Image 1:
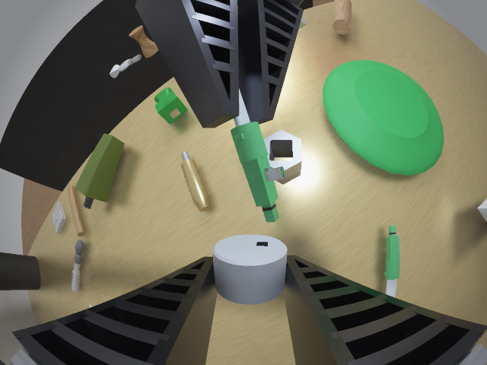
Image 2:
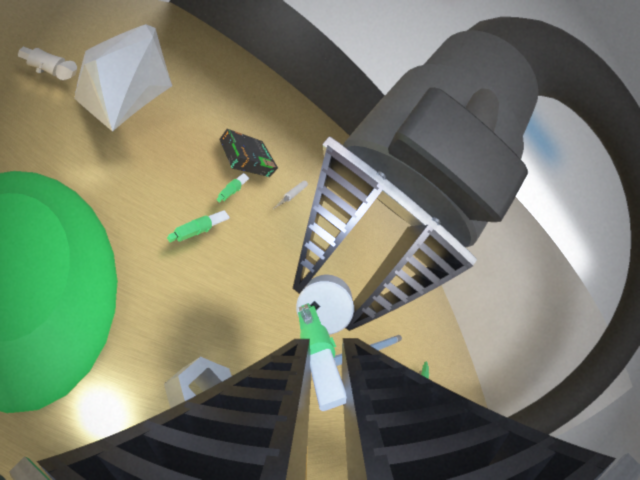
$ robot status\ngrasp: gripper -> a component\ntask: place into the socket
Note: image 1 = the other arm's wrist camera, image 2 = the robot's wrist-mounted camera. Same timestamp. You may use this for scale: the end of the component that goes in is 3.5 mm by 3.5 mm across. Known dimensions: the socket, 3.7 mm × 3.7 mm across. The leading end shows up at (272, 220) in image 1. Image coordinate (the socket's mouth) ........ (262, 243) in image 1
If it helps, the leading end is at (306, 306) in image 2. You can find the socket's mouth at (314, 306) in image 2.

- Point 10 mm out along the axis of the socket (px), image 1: (262, 217)
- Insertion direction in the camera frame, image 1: [0.02, 1.00, 0.07]
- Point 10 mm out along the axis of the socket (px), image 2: (312, 314)
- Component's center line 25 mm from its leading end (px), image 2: (315, 340)
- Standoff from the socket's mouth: 9.0 mm
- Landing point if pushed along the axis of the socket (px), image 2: (309, 300)
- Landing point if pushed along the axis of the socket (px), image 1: (272, 244)

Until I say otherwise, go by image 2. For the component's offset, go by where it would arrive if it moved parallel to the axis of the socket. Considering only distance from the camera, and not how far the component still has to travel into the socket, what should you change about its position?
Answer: Move it farther from the camera

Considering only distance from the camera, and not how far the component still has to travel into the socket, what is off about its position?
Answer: It is too close to the camera

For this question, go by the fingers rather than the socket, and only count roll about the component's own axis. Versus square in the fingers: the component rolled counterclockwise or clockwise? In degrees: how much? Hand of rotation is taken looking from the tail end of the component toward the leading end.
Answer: Hard to tell from this view: probably between 3.0° clockwise and 30.0° counterclockwise. A closer look or another angle would help.

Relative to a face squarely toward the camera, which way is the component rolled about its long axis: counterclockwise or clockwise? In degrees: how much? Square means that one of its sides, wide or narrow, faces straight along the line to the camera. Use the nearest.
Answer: Unclear from this view: somewhere between 6.0° clockwise and 27.0° counterclockwise. I'd look again from closer, or from another side.

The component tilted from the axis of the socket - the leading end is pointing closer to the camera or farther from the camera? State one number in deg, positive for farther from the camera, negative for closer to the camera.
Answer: -2.8

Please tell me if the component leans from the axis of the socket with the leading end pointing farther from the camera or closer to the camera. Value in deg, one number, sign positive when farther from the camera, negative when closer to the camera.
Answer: -2.8

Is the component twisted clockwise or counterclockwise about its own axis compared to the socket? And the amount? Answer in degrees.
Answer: Unclear from this view: probably between 52.0° clockwise and 19.0° clockwise. A closer look or another angle would help.

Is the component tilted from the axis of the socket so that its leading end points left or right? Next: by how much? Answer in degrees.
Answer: 16.5° left

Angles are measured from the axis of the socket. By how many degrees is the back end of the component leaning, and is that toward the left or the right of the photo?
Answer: 16.5°, toward the right.
